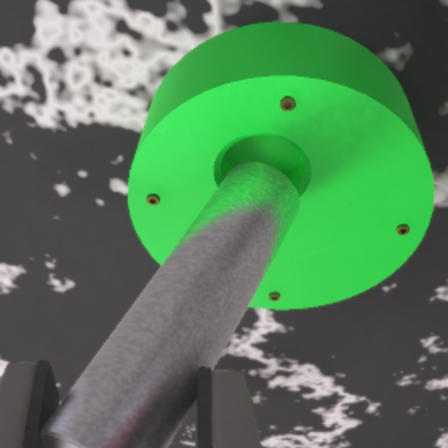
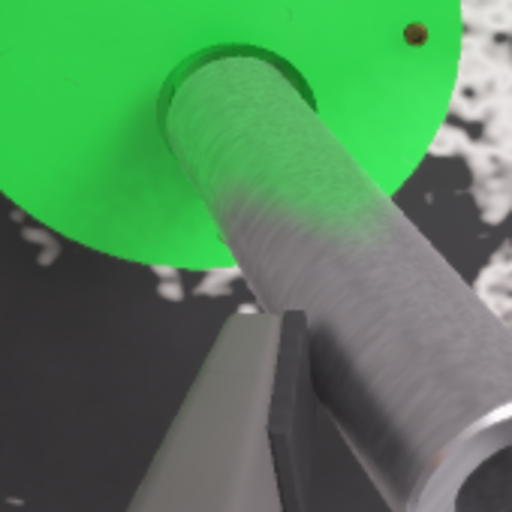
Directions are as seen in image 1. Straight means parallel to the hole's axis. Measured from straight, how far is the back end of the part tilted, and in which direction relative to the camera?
2°, toward the camera
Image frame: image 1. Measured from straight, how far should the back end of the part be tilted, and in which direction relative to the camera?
2°, away from the camera
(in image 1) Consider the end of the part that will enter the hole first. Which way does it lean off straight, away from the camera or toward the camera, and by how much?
Away from the camera, 2°
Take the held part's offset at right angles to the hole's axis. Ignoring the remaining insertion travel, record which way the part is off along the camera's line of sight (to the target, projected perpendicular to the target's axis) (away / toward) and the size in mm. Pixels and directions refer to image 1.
Away, 3 mm
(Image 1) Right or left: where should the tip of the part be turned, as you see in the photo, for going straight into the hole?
left
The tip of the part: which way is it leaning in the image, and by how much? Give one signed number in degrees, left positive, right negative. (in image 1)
-20°
